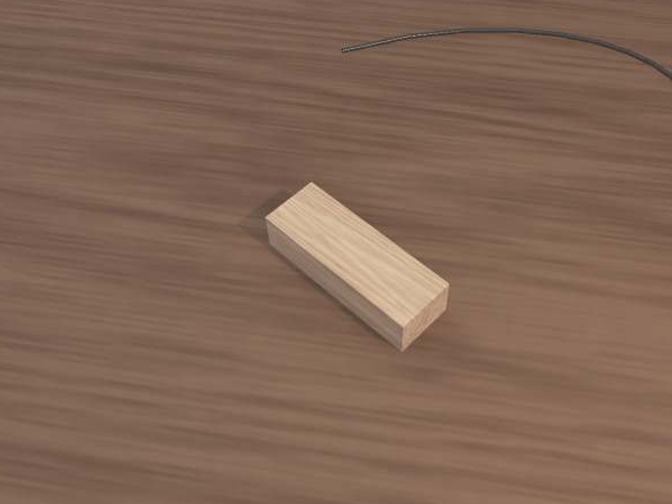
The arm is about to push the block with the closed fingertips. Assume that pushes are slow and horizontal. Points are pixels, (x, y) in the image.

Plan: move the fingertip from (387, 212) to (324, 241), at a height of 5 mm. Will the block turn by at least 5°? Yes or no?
Yes

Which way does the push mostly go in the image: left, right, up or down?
left
